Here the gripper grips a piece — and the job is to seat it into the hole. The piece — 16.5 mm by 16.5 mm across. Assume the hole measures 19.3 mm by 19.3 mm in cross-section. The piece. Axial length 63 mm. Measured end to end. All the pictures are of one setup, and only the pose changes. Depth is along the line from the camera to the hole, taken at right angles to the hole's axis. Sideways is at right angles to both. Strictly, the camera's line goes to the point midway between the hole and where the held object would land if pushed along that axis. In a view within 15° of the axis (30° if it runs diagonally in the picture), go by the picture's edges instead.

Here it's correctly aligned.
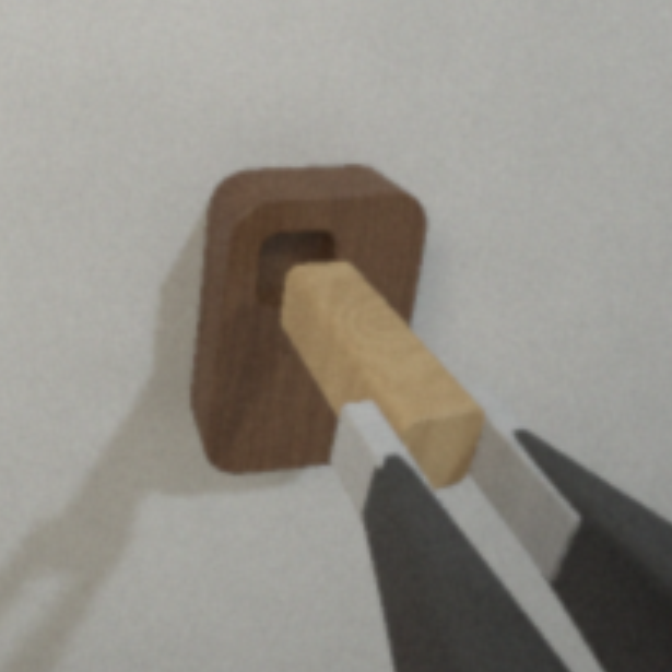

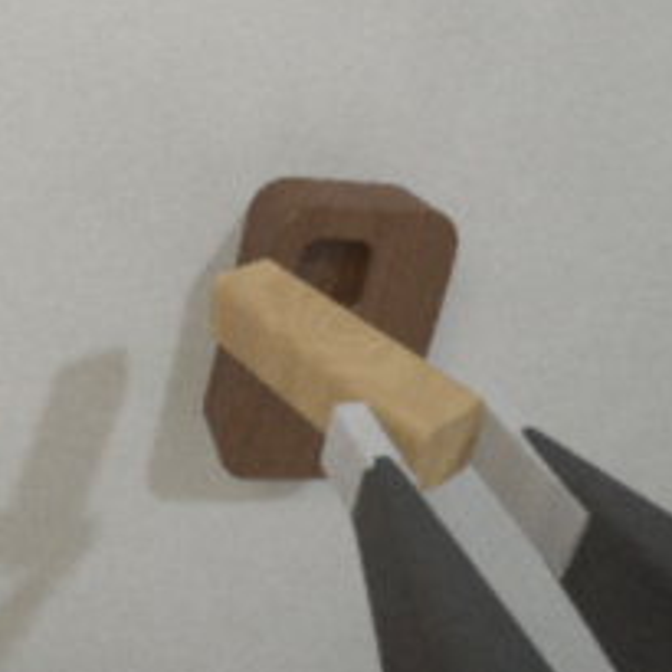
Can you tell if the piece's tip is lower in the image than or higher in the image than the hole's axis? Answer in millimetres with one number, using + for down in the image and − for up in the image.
-4.8

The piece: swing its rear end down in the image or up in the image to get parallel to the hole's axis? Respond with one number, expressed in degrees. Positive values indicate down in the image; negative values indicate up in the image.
-4

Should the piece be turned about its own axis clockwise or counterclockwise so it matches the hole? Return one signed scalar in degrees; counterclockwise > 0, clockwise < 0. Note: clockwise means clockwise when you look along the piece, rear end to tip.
-13
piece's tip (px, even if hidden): (240, 298)
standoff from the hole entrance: 18.6 mm

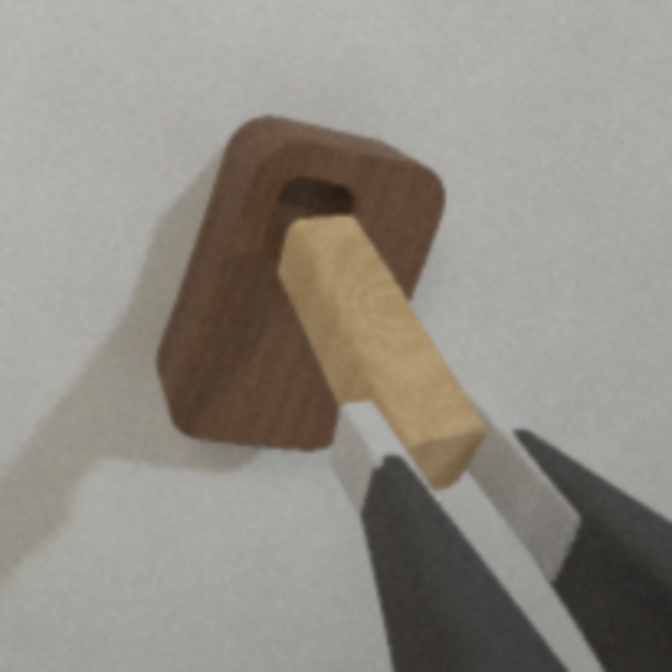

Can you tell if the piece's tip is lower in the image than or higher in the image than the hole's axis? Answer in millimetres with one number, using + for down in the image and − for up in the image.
1.6

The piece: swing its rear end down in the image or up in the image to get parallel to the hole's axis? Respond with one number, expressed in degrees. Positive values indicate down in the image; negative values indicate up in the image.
-14

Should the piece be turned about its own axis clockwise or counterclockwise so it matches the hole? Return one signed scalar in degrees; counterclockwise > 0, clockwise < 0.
-14
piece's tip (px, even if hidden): (316, 247)
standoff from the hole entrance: 11.1 mm

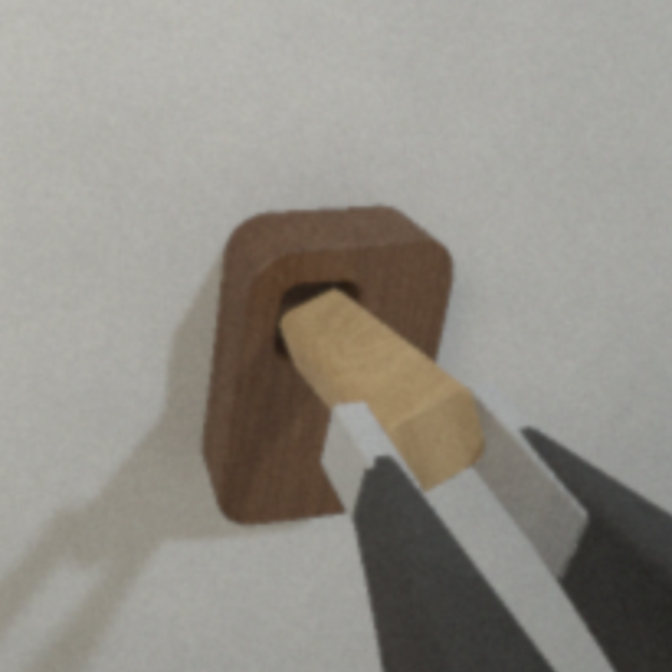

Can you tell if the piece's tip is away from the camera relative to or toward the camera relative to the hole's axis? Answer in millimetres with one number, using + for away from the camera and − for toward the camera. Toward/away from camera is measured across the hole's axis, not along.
1.4

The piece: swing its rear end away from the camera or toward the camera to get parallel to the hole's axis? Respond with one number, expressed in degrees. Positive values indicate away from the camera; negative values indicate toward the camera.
9

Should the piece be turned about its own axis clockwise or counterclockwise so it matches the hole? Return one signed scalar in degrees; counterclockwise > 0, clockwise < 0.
-25
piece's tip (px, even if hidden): (319, 331)
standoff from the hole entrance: 1.7 mm

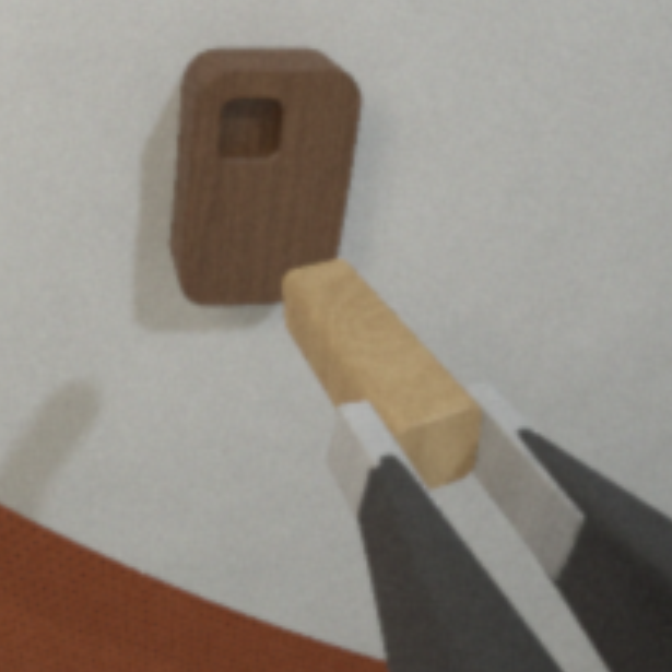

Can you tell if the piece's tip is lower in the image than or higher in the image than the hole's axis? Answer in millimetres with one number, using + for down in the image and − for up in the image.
13.4

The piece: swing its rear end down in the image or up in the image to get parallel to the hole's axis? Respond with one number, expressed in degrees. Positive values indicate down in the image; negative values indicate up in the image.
7

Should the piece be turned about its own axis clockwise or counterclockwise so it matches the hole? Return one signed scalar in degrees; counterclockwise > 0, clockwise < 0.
-10
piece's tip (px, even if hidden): (316, 295)
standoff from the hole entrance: 70.9 mm

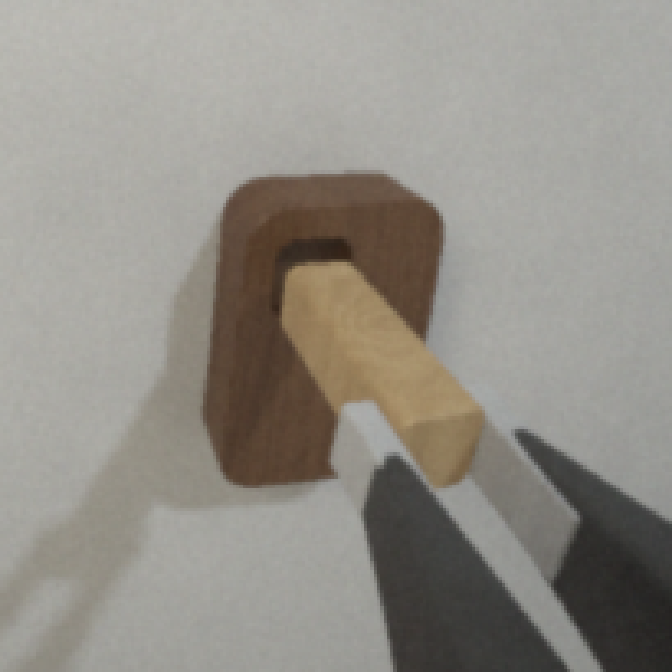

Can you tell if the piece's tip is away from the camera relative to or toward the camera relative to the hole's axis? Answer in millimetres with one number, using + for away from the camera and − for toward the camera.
-2.1

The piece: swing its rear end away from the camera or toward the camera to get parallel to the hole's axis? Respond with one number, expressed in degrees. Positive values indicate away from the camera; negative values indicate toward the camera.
-1

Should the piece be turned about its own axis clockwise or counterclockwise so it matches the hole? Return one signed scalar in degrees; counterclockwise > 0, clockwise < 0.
0
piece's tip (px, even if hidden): (316, 295)
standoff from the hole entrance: 10.3 mm

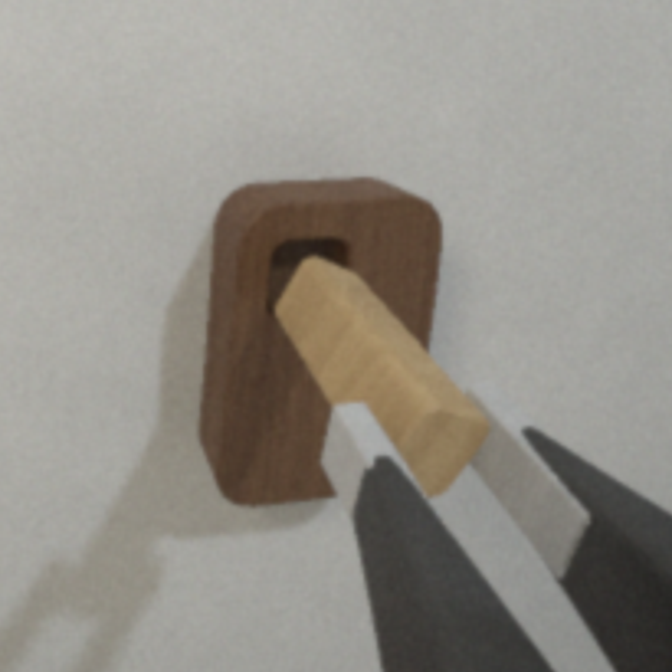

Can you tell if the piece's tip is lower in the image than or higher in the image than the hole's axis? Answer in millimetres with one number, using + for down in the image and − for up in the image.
2.1

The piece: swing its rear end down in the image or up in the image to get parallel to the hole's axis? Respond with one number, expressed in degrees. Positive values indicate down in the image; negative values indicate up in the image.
-6

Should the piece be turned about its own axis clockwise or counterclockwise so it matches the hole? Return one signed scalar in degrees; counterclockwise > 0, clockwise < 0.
25
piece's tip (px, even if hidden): (316, 295)
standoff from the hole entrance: 5.3 mm

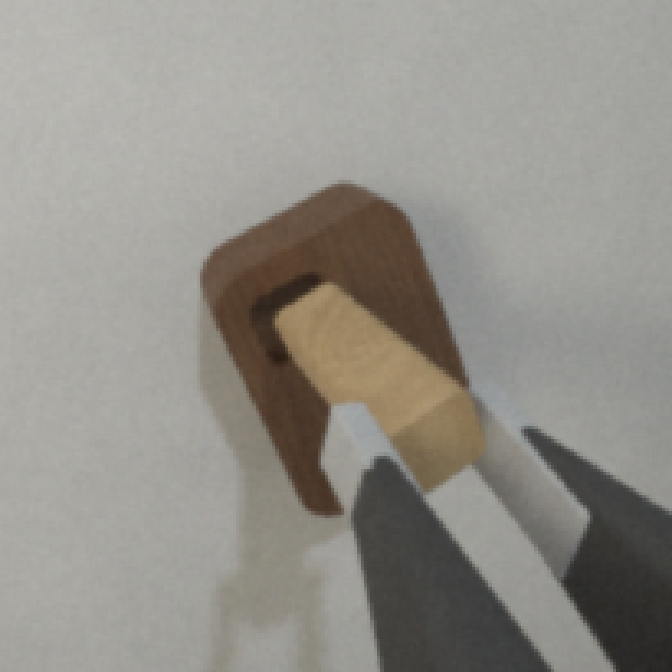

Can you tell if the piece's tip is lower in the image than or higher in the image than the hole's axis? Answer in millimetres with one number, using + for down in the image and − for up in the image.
-2.3

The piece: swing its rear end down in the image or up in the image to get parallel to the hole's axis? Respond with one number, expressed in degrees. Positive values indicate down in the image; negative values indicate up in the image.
1

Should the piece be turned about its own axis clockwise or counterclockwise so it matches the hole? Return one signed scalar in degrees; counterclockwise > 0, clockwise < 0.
-3
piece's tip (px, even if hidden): (316, 325)
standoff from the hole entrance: 9.7 mm
